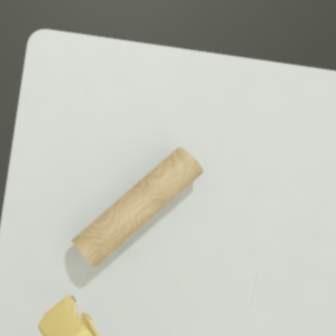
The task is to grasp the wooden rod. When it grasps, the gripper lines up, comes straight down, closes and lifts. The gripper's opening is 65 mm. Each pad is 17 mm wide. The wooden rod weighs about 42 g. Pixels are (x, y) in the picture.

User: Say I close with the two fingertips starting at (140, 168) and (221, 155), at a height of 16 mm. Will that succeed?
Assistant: No
